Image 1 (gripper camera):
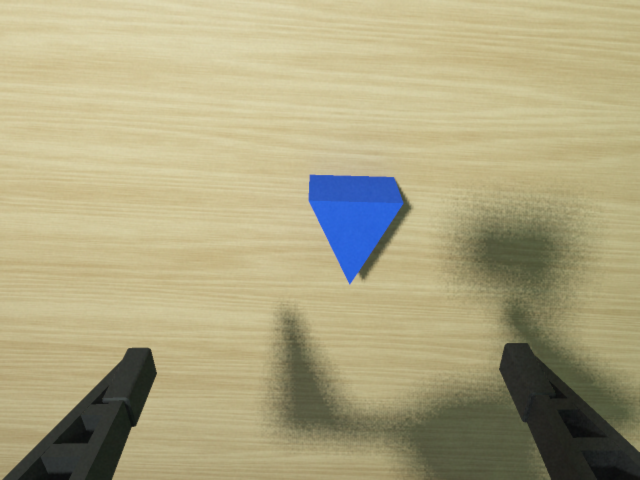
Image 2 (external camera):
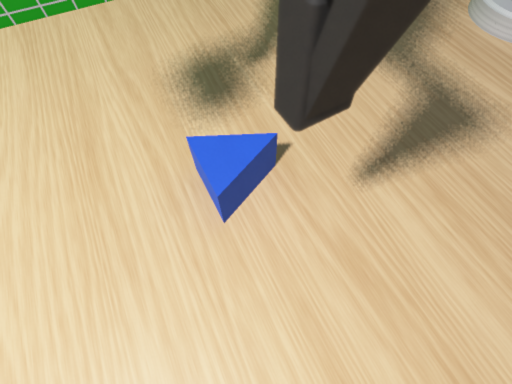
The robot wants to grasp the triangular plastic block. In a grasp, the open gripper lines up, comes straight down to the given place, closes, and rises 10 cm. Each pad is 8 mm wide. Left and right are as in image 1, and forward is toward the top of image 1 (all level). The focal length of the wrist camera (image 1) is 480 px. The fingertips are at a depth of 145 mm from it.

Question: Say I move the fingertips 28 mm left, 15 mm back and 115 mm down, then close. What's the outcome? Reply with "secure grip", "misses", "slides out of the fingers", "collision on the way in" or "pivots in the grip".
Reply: collision on the way in
